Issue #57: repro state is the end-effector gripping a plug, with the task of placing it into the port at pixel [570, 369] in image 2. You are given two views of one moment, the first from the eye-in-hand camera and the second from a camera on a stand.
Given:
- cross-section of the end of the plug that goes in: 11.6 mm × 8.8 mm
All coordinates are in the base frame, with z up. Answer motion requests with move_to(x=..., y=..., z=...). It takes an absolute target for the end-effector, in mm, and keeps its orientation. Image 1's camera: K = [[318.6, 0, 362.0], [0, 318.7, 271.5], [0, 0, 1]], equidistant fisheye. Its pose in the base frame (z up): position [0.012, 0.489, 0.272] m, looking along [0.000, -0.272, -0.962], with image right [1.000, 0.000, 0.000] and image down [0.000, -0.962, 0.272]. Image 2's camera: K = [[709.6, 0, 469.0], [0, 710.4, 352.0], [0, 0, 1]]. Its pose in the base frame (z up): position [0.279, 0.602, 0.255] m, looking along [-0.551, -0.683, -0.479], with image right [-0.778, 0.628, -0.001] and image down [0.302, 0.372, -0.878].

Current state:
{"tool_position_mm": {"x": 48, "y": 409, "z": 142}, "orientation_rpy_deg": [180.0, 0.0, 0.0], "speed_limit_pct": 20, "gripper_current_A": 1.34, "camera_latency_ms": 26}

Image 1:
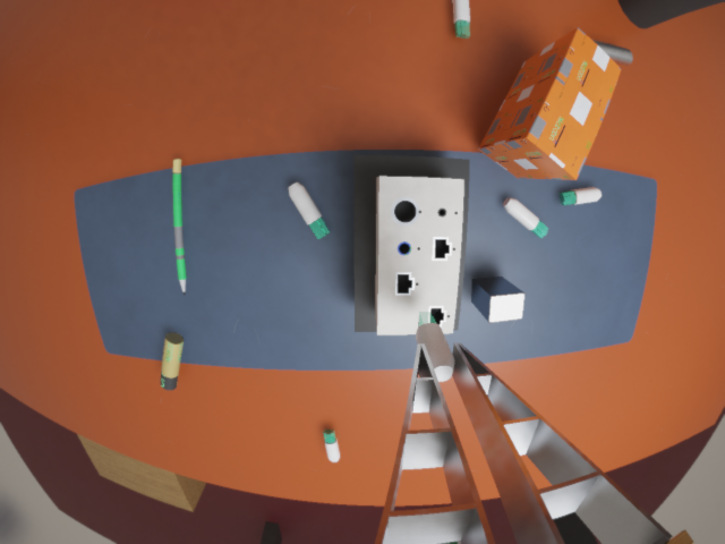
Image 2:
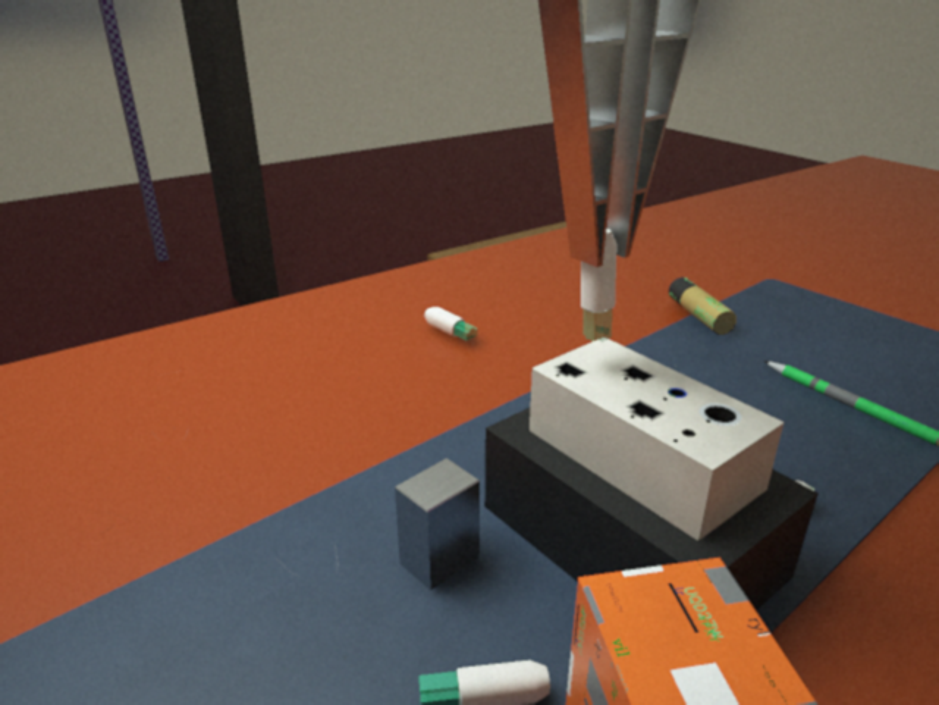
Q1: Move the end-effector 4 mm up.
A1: move_to(x=48, y=409, z=146)
